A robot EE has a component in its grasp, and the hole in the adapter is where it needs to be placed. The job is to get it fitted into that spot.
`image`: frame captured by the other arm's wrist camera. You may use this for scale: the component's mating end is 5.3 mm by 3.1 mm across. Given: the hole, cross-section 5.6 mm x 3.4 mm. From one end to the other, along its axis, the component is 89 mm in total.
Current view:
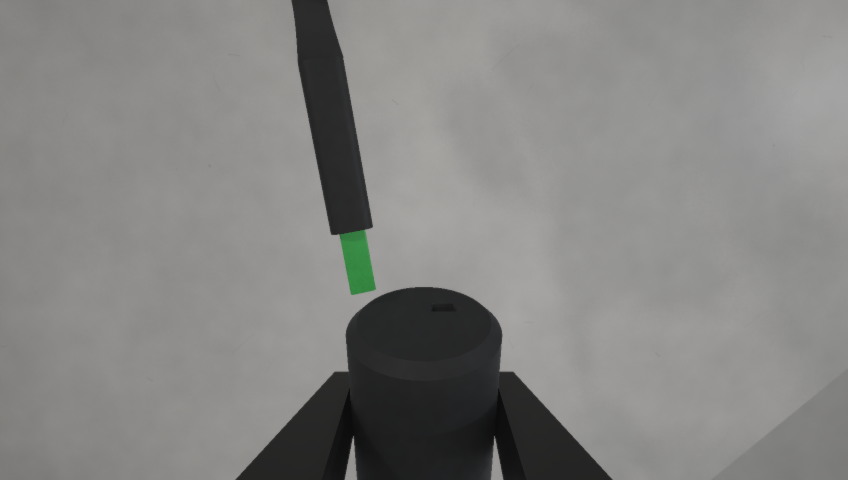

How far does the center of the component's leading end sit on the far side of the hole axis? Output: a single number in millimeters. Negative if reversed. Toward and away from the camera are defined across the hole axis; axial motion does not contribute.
-0.2

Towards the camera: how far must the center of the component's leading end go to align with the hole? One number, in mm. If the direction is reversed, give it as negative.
-0.2

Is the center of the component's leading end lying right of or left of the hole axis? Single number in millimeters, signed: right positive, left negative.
-16.9

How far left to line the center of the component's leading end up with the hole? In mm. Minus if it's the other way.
-16.9

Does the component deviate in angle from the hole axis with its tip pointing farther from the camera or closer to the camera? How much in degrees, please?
Closer, 12.6°

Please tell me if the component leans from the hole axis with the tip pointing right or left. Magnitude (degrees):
Right, 8.1°

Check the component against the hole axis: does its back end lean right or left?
Left

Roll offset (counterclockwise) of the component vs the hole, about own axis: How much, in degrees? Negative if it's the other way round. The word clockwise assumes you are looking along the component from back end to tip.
+14.4

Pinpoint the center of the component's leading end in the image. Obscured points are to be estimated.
(363, 290)

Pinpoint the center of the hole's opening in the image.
(443, 307)

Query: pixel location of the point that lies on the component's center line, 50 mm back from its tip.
(316, 39)

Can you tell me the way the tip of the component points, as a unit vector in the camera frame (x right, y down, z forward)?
[0.15, 0.97, 0.19]

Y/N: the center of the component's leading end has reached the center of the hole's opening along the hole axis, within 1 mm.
No

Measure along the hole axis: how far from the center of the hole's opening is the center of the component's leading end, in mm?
4.6 mm

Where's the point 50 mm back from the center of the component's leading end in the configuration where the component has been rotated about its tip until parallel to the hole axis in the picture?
(347, 27)

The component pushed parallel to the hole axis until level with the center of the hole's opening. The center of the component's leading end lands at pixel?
(364, 309)

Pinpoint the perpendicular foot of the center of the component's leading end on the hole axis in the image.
(443, 288)
